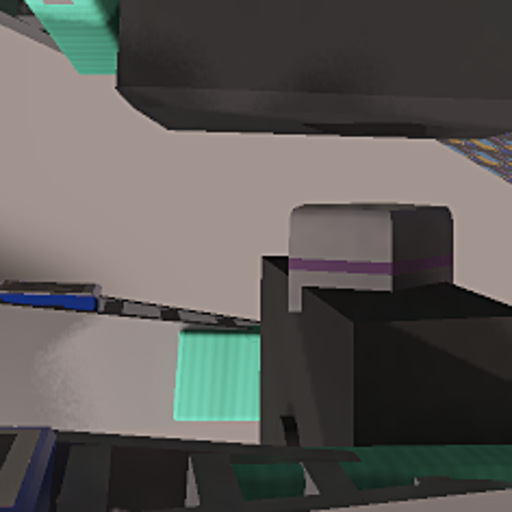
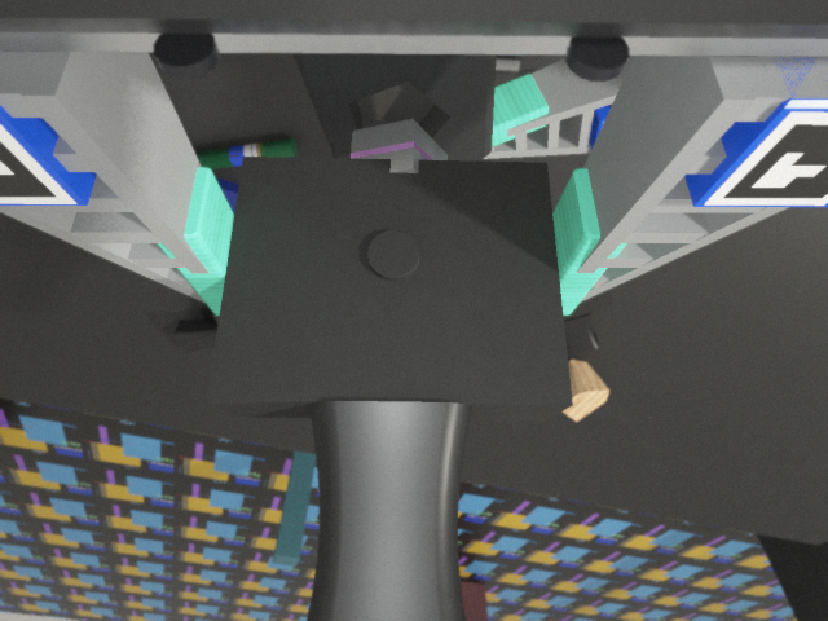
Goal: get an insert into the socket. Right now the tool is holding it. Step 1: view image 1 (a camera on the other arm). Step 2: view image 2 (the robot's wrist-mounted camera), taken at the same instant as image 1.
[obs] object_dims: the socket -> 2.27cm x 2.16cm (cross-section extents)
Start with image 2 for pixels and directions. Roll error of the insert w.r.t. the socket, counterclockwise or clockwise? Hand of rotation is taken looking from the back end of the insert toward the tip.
Clockwise
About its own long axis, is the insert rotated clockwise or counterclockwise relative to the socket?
Clockwise
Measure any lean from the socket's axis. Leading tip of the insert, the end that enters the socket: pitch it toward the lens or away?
Away
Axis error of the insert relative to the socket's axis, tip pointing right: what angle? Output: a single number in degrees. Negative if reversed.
1
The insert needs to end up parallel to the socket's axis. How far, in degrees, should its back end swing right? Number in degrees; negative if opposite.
1
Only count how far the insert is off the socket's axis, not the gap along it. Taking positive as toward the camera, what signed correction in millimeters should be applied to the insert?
-2.5 mm
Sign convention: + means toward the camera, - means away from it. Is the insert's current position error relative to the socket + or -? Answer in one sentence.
The error is +.
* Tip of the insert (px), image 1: [365, 206]
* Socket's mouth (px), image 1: [386, 129]
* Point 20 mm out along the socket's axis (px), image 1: [383, 289]
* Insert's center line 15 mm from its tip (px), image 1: [365, 327]
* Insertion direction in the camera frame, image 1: [0.03, -0.99, 0.13]
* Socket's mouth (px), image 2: [397, 122]
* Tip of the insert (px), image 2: [396, 150]
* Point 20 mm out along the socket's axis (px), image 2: [398, 197]
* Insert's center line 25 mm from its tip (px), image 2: [394, 256]
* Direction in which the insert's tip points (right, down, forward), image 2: [0.01, -0.94, 0.35]
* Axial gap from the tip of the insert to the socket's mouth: 9.8 mm
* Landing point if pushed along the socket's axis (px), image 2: [395, 114]
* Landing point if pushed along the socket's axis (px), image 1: [367, 128]
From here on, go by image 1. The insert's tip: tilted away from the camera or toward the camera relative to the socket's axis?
Toward
